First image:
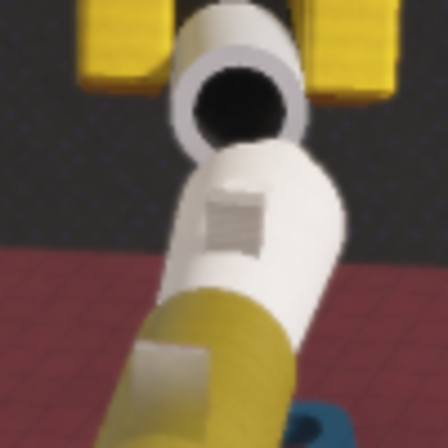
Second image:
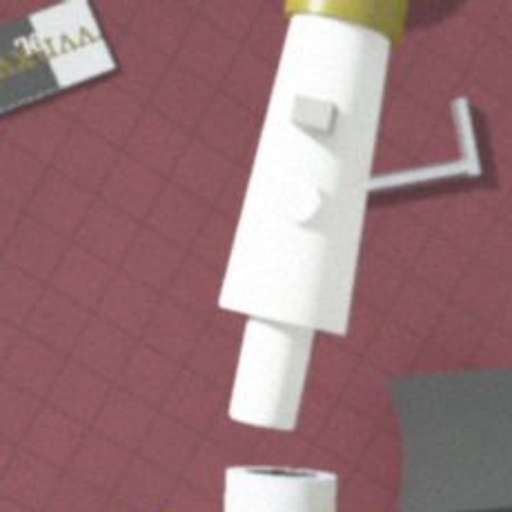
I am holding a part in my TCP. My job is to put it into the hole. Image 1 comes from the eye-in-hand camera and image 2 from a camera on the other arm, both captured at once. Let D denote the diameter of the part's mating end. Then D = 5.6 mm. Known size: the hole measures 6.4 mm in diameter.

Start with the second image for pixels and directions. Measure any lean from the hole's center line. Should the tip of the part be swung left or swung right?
It should be swung right.
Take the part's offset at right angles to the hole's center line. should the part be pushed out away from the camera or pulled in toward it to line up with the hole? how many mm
pulled in toward the camera, 3.5 mm
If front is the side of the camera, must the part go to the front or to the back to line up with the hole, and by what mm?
To the front, 3.5 mm.
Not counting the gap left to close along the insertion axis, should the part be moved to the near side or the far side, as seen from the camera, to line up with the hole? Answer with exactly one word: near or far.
near
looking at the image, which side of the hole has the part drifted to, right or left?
left
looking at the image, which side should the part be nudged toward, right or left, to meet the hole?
right
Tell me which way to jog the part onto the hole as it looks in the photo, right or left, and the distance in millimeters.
Right, 2.0 millimeters
